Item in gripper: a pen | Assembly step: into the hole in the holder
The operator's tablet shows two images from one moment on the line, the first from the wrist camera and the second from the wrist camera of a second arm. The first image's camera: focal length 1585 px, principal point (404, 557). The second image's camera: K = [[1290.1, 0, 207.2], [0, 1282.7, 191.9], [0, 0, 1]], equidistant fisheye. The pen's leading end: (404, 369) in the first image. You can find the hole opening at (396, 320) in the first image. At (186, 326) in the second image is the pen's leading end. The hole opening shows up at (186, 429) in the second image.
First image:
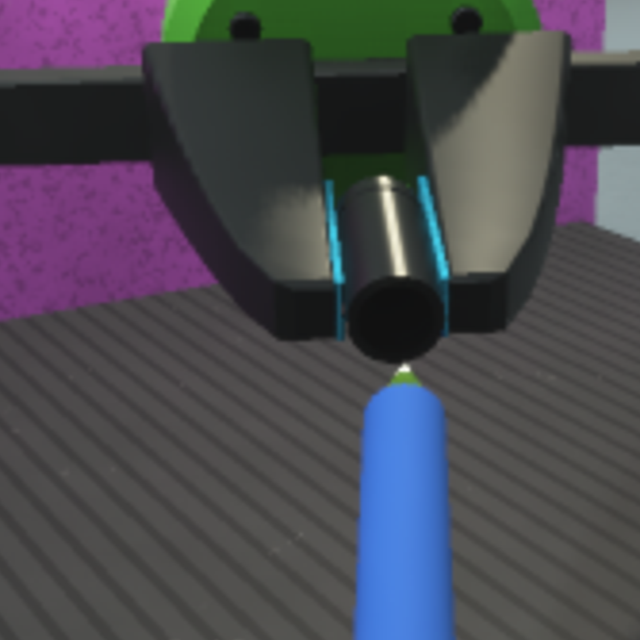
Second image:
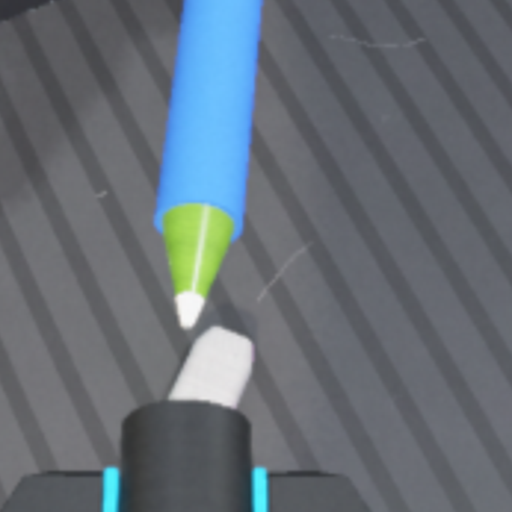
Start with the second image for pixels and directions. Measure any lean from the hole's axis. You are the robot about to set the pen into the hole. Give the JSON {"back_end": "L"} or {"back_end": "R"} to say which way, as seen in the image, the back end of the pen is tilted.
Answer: {"back_end": "R"}
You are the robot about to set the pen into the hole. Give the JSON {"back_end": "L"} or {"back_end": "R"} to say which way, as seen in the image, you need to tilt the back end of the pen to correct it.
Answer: {"back_end": "L"}
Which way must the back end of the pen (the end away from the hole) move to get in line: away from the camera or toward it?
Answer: Away from the camera
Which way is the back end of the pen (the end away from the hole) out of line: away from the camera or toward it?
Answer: Toward it
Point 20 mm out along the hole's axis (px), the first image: (410, 408)
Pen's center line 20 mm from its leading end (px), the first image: (404, 458)
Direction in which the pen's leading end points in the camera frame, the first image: [0.00, -0.57, 0.82]
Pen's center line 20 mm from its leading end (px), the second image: (205, 162)
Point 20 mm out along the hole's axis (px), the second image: (188, 255)
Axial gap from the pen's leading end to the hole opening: 11.4 mm
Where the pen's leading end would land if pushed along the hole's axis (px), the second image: (185, 429)
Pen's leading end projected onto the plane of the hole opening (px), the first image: (396, 320)
